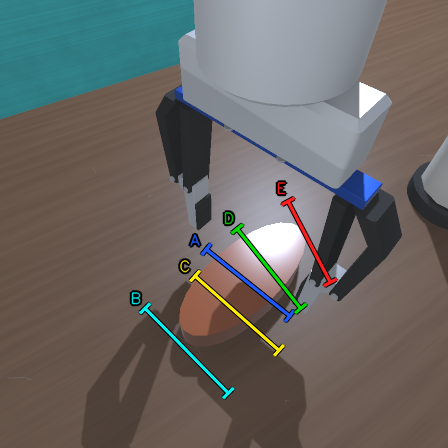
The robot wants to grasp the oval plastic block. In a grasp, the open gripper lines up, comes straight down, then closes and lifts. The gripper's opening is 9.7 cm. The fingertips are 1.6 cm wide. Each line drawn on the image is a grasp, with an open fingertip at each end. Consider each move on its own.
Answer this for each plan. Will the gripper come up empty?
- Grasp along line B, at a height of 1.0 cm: Yes
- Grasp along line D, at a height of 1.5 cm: No
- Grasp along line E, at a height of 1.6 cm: Yes
